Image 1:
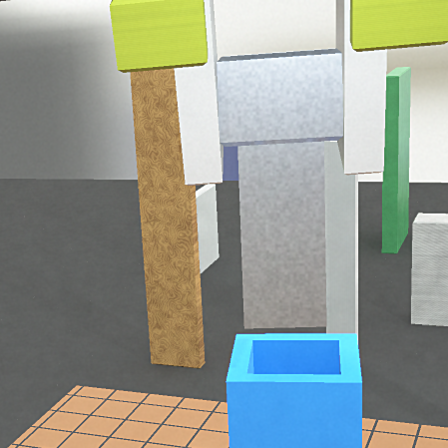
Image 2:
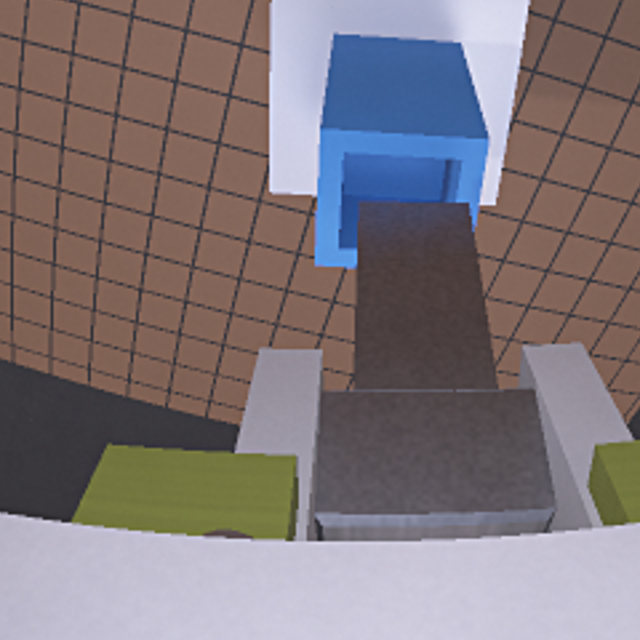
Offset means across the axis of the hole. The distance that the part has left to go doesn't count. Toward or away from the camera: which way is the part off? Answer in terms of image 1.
Away from the camera
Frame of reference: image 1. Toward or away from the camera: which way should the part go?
Toward the camera
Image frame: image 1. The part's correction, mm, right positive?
2.3 mm
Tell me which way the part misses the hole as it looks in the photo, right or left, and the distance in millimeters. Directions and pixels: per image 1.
Left, 2.3 millimeters
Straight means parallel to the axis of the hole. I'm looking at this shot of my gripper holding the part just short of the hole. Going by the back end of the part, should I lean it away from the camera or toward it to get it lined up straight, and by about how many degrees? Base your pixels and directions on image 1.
Toward the camera, 4°
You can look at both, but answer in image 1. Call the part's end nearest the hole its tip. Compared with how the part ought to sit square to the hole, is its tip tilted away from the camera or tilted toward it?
Toward it
